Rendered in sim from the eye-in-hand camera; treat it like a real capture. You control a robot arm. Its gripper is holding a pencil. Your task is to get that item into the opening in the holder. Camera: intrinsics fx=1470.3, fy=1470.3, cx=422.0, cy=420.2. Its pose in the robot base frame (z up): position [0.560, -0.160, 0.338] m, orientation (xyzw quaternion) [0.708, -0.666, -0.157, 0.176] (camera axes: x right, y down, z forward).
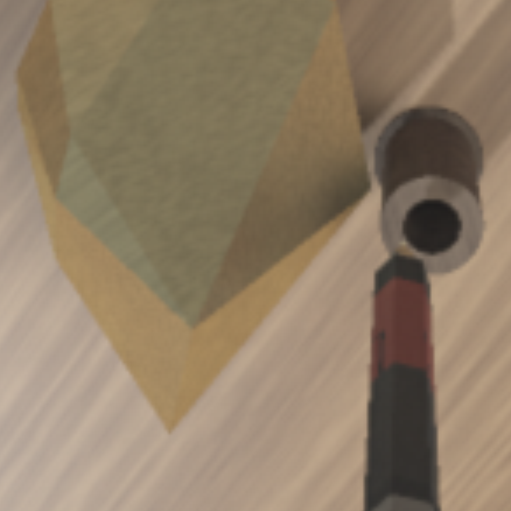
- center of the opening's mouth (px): (432, 227)
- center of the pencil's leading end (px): (402, 245)
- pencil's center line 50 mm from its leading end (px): (402, 352)
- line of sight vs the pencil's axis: 20°
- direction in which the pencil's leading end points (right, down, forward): [-0.01, -0.46, 0.89]
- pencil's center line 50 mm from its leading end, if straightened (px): (402, 352)
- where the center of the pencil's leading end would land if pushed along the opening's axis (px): (402, 235)

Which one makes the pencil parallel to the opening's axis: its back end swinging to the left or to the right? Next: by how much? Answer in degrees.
0°

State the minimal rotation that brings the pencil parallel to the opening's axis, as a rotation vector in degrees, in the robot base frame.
[0, 0, 0]

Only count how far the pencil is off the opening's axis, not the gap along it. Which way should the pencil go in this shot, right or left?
It should go right.

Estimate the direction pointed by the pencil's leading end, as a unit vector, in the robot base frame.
[0.00, 0.00, -1.00]

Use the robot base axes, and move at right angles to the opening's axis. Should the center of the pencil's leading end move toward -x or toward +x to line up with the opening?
+x

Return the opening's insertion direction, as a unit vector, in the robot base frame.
[0.00, 0.00, -1.00]
